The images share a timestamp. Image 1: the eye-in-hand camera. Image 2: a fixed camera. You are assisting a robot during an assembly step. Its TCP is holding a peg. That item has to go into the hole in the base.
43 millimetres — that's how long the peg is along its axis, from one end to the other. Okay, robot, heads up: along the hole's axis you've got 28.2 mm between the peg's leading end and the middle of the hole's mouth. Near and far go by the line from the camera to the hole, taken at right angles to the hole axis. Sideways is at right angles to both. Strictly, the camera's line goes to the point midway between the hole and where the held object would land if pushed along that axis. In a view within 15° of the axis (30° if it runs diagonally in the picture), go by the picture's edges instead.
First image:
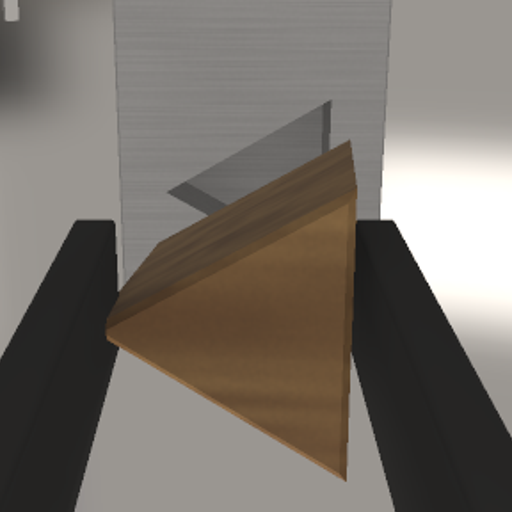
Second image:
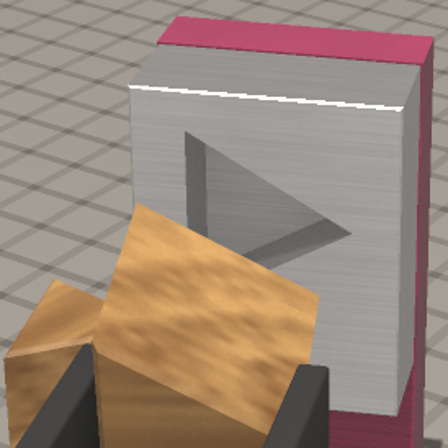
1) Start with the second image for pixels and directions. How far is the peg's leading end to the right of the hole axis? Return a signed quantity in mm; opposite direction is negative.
-0.7
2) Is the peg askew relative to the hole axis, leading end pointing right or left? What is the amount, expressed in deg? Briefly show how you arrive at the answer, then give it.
Leading end at (202, 289)
30 mm back along its center line: (176, 390)
If it were straight, that would be at (155, 377)
The difference has a component of 25.5 px right
At about 6.16 px/mm, that's 25.5 / 6.16 = 4.1 mm
Its tail end leans asin(4.1 / 30) = 8° that way, so its leading end points left
So: 8° left
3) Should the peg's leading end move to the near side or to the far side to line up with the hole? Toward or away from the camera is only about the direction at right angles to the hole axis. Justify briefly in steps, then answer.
The second image: leading end at (202, 289), hole at (241, 224)
The first image: leading end at (283, 245), hole at (274, 192)
Let g be the gap along the axis, d the offset away from the second image's camera, and s the offset to the right in the second image
s ≈ -0.7 mm
In the second image it looks 13.3 mm out along the axis: 0.5 g + 0.87 d = 13.3
In the first image it looks 8.9 mm out along the axis: 0.27 g - 0.78 d - 0.56 s = 8.9
Solving: g = 28.4 mm, d = -1.1 mm
So: Far side
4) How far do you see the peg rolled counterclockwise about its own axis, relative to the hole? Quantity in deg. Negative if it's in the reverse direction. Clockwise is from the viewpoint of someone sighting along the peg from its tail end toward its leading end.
0
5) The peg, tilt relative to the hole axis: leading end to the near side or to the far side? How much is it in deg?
1° to the near side
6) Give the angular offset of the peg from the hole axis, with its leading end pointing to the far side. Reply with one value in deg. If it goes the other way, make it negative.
-1
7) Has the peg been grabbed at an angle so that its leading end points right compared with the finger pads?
No
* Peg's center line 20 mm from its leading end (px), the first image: (274, 280)
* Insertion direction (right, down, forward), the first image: [0.00, -0.29, 0.96]
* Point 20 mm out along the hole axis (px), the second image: (215, 273)
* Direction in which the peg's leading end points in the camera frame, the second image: [-0.01, -0.47, 0.88]
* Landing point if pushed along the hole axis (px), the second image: (240, 218)
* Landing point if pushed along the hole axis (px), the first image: (275, 198)
